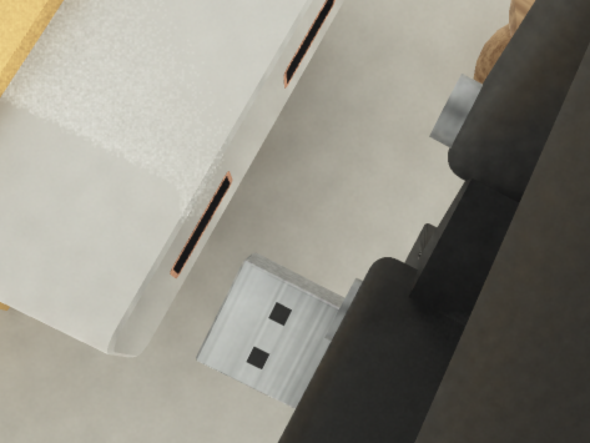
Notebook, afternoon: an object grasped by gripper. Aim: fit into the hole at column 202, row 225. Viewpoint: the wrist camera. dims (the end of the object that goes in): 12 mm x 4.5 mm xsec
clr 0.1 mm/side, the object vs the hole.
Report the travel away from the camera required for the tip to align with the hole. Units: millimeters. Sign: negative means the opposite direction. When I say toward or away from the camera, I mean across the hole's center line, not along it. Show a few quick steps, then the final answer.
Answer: Tip at (224, 305), hole at (202, 225)
Gap along the axis ≈ 7.7 mm
Pushed straight in, it lands at (156, 270)
Its miss has a component of 17.7 px nearer to the camera
Scale that way ≈ 1.83 px/mm
Offset = 17.7 / 1.83 = 9.7 mm
Answer: 9.7
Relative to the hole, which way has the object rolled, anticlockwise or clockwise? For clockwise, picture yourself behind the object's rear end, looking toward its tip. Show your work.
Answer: Across its tip, its midline runs from (200, 353) to (248, 255)
Matched to the hole, that would run from (195, 357) to (252, 254)
So it's rolled about 22° anticlockwise
Answer: anticlockwise
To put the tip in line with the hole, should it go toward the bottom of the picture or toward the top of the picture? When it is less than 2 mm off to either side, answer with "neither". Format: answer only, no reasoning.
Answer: up
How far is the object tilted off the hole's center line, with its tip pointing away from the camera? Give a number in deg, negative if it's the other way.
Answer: 0
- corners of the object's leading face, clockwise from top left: (243, 259), (254, 250), (206, 347), (193, 360)
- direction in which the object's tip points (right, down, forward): [-0.88, -0.46, -0.09]
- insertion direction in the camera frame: [-0.88, -0.46, -0.09]
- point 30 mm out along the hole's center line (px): (433, 342)
